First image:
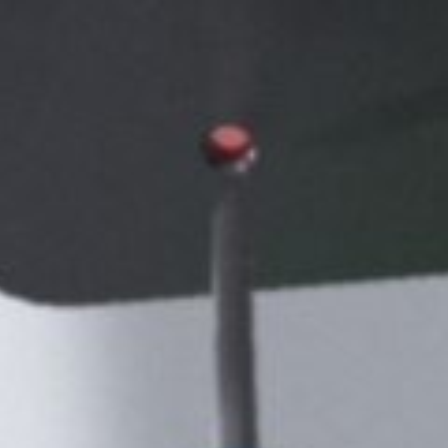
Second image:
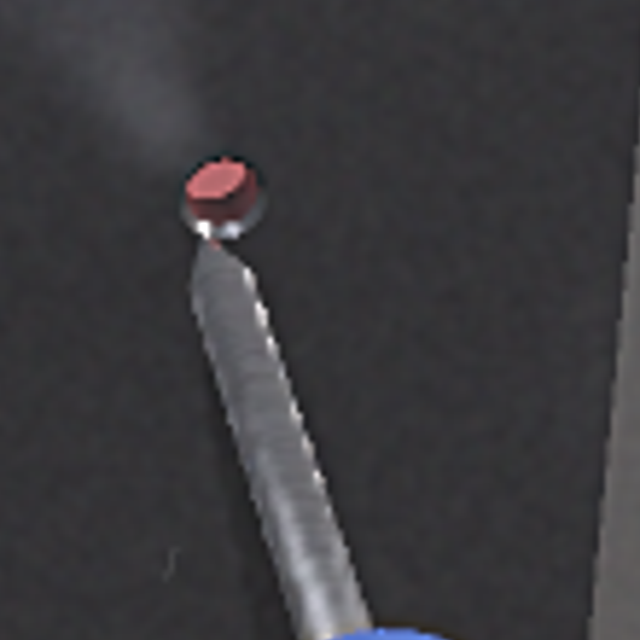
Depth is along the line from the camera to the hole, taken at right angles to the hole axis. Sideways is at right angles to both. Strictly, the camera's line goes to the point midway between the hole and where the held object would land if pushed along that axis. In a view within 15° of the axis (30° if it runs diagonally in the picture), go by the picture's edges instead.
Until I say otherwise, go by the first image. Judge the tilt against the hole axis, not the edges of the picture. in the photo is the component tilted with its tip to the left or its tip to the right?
left
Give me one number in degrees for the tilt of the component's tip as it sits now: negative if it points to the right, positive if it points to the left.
+3.8°
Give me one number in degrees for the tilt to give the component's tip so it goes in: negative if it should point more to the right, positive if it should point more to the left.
-3.8°
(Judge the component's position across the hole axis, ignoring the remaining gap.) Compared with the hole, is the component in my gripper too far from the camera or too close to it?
It's too far from the camera.
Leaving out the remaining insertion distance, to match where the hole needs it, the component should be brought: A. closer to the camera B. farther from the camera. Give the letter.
A
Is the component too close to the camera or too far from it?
Too far
